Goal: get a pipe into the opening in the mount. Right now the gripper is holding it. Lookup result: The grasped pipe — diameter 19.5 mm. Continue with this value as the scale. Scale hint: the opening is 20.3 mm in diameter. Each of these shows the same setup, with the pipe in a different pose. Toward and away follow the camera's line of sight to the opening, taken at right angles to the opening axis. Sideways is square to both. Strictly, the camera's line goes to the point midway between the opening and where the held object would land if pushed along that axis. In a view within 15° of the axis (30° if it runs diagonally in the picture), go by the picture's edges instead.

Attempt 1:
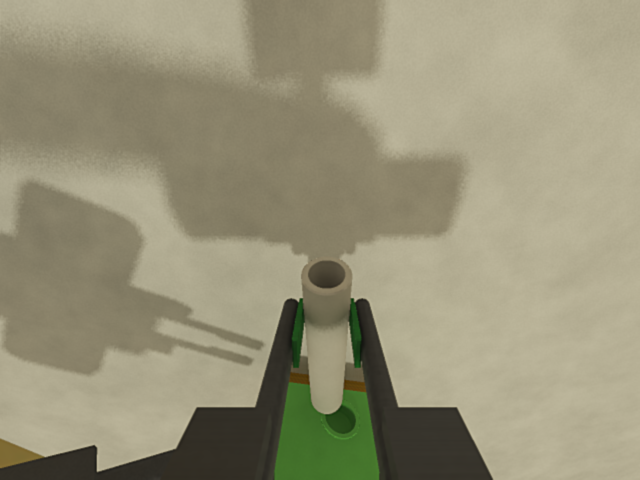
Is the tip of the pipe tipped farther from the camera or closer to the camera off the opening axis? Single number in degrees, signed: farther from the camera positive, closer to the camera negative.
17

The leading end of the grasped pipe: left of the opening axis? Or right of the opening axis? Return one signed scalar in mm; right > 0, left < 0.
-12.8
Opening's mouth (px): (340,417)

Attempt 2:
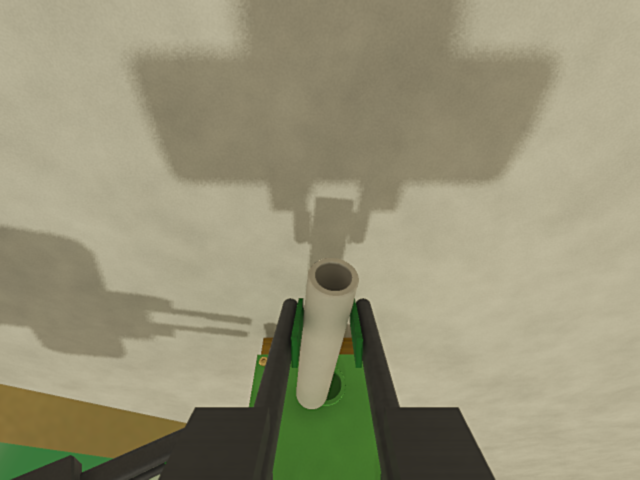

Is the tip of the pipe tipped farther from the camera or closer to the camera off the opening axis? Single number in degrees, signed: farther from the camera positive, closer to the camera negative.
0

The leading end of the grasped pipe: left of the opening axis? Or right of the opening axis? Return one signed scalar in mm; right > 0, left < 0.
-9.1

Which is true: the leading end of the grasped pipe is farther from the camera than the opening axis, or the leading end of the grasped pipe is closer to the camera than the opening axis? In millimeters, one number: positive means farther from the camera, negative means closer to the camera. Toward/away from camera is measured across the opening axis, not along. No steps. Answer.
-5.8
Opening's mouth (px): (325,383)

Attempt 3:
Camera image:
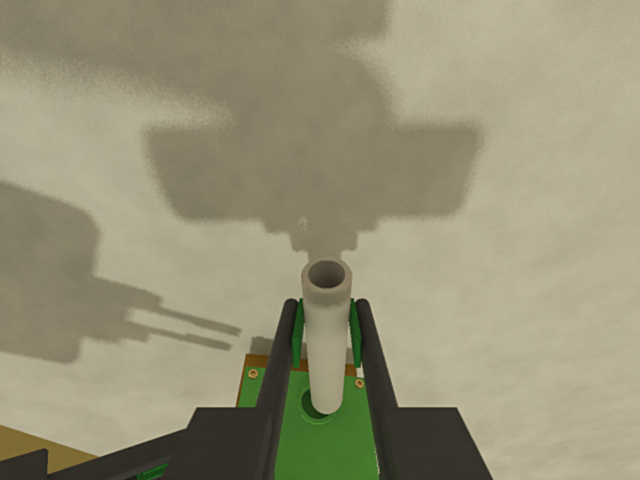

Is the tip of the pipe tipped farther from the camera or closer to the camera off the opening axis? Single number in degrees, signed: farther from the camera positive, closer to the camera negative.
11

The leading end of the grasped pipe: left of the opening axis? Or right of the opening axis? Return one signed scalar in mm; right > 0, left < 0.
4.2

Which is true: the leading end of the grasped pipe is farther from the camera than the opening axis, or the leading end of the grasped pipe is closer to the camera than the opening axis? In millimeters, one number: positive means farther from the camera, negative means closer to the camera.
1.9
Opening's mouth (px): (317,402)

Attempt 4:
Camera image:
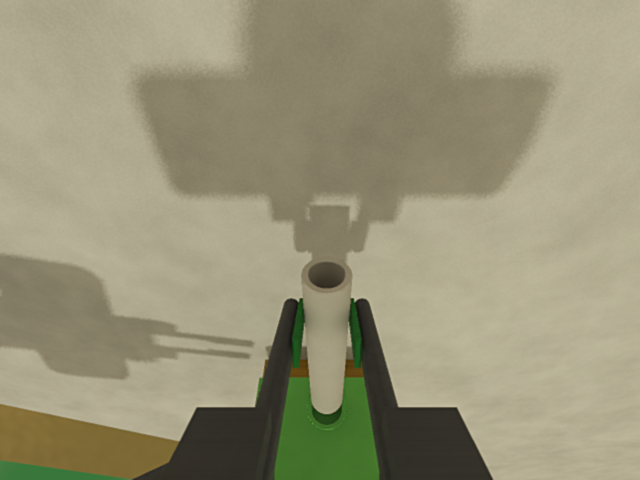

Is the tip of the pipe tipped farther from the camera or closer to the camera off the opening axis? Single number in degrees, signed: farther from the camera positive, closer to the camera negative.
0

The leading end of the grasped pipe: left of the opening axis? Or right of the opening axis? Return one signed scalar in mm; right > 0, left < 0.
0.0

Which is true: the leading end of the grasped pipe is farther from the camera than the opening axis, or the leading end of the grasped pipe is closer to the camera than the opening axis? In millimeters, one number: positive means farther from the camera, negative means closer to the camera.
0.0
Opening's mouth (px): (326,407)

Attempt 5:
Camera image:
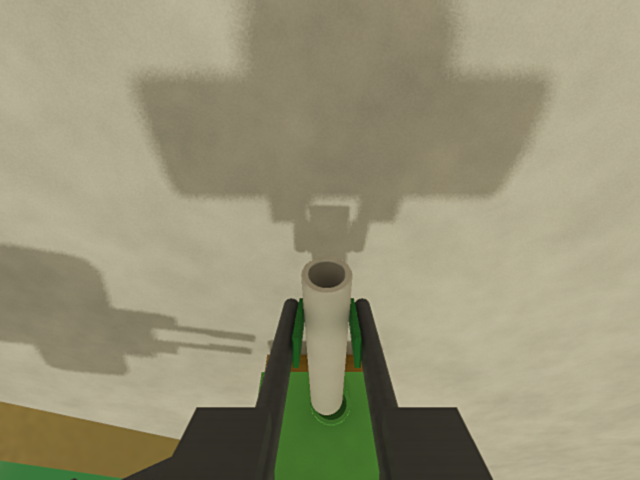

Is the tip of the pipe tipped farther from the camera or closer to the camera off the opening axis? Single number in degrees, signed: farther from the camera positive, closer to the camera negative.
0

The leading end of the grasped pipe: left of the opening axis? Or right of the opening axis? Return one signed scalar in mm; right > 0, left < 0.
-2.7

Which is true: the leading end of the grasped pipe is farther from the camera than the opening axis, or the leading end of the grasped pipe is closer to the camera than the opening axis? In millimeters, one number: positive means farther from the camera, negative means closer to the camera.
-0.8
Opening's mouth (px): (330,402)

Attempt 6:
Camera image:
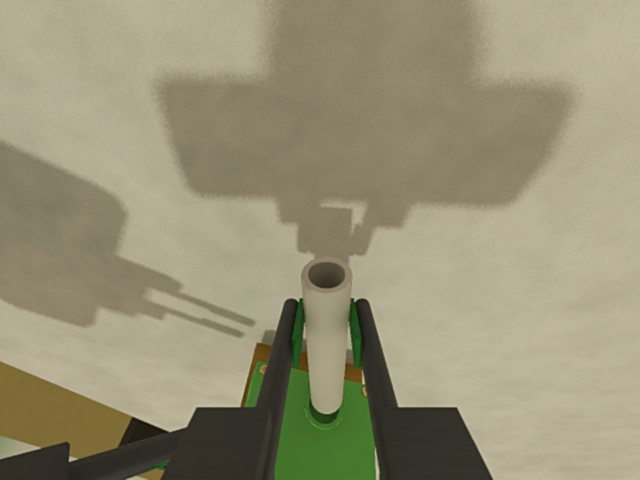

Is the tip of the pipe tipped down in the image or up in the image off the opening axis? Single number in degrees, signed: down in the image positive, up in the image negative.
1

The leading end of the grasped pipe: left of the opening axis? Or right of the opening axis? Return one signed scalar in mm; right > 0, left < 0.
-1.9

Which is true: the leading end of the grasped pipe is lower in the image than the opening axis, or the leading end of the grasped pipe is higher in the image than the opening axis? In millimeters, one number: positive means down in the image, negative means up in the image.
-1.7
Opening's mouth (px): (324,406)

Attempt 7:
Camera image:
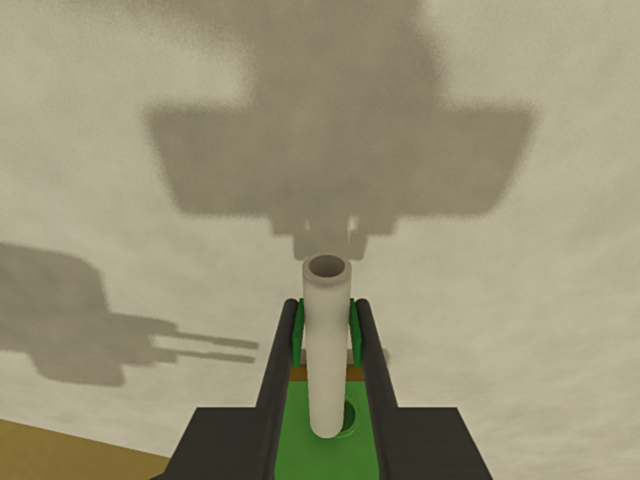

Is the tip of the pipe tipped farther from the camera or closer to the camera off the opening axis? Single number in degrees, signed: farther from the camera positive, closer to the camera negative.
-6

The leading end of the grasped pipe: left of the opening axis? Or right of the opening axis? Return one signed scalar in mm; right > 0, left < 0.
-7.1

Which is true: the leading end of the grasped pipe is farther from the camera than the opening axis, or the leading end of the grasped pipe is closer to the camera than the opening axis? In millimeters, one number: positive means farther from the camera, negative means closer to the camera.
-5.6
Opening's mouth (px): (338,413)

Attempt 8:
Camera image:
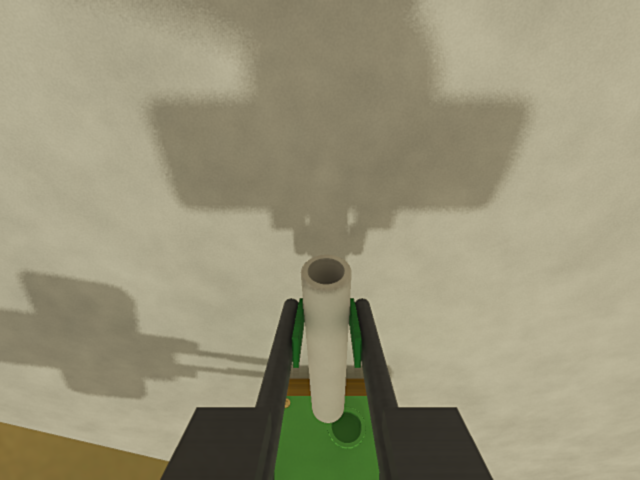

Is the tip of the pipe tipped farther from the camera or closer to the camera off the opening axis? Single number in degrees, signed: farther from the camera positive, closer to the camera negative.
0

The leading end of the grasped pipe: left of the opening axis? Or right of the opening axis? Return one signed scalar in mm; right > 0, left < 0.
-12.6

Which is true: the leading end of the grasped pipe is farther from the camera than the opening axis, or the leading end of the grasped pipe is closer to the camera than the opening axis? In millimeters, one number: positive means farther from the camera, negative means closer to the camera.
-1.7
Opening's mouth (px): (346,426)
